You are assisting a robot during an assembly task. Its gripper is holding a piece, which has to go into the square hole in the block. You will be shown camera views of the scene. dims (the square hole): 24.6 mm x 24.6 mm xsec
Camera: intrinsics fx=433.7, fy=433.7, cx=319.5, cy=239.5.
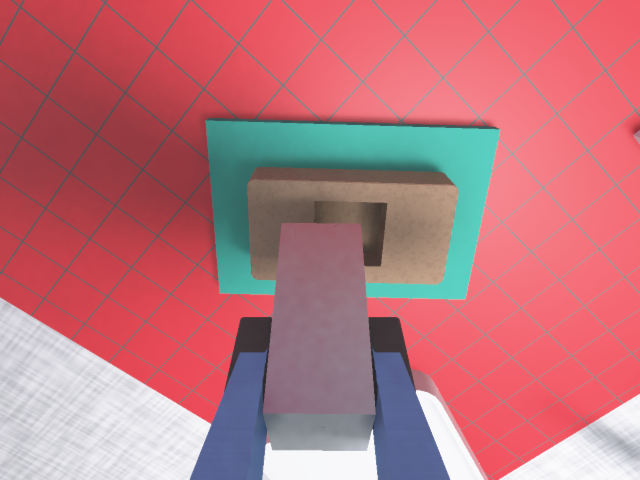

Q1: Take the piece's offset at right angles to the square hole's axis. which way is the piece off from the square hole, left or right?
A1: left
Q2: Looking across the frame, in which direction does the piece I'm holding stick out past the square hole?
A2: To the left.
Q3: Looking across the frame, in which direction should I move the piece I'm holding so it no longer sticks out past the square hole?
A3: To the right.
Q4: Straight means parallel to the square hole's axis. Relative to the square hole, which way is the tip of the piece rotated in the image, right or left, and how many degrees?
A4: Right, 2.3 degrees
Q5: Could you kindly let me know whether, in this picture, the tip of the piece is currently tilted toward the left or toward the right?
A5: The tip is tilted toward the right.
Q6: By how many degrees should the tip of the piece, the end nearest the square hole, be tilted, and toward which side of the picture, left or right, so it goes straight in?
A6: 2.3° to the left
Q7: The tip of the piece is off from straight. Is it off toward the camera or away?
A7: toward
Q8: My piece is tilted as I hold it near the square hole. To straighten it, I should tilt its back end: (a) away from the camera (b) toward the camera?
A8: b
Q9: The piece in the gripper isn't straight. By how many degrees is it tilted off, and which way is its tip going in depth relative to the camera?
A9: 21.5°, tip toward the camera
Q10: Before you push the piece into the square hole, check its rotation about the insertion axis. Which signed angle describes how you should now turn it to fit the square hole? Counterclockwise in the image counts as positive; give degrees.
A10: -1.7°
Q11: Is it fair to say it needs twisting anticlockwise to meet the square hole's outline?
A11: No
